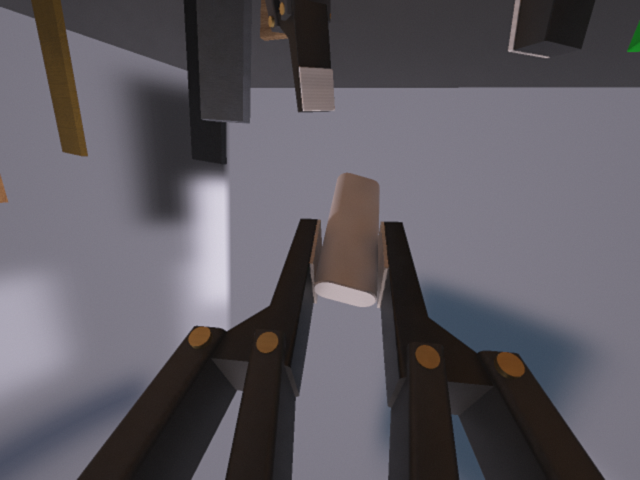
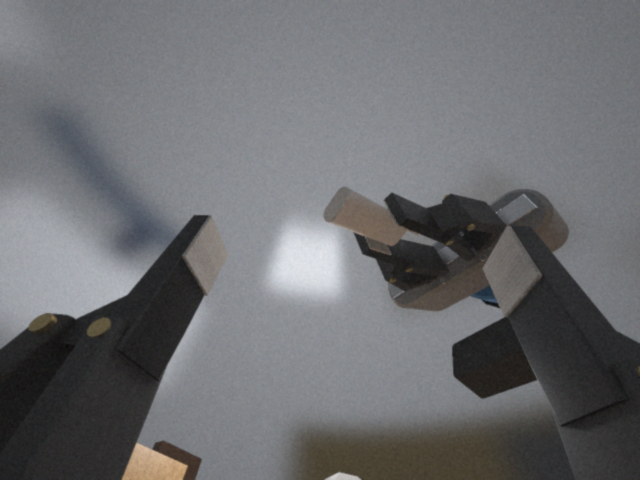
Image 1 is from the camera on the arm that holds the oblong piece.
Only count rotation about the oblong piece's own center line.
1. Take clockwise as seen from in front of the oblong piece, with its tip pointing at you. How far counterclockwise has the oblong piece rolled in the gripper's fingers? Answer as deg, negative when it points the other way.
+15
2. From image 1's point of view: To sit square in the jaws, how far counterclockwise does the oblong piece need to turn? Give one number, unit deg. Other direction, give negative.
+15
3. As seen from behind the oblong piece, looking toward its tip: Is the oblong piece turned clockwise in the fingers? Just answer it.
yes
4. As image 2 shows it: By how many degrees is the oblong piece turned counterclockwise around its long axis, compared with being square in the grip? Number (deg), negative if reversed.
+15
